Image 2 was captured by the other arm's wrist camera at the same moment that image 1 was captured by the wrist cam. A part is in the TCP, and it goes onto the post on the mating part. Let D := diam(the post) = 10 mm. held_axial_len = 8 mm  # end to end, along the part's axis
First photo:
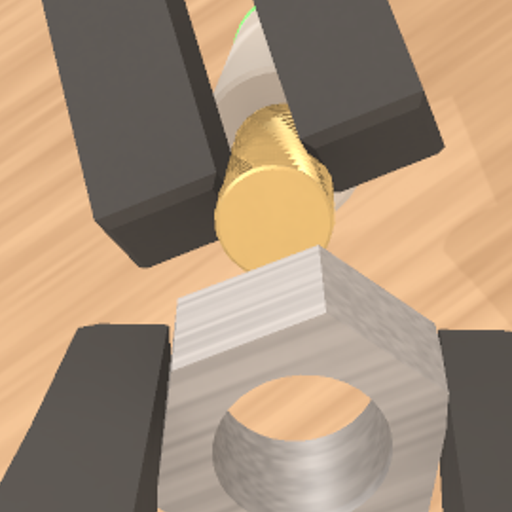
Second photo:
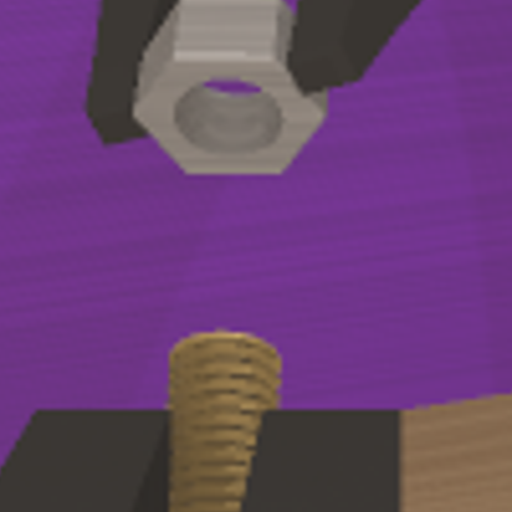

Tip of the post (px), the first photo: [274, 223]
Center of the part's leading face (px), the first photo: [297, 372]
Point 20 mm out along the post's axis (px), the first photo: [266, 302]
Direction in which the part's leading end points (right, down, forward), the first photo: [-0.08, -0.41, 0.91]
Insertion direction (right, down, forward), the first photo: [-0.03, -0.23, 0.97]
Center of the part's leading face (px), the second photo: [228, 118]
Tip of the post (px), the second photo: [225, 355]
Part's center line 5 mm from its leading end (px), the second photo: [232, 81]
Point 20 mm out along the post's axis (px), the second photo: [234, 161]
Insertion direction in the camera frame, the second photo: [0.00, 0.90, -0.43]
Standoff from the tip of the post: 27 mm
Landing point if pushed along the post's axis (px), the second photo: [215, 371]
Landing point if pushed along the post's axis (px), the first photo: [301, 251]
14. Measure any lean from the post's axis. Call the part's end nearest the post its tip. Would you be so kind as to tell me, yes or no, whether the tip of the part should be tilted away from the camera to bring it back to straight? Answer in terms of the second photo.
Yes
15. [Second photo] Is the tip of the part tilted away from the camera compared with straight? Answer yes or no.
no
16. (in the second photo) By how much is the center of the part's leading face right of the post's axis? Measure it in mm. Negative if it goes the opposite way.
-1
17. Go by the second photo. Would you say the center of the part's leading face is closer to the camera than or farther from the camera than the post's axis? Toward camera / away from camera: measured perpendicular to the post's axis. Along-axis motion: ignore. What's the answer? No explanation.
Farther
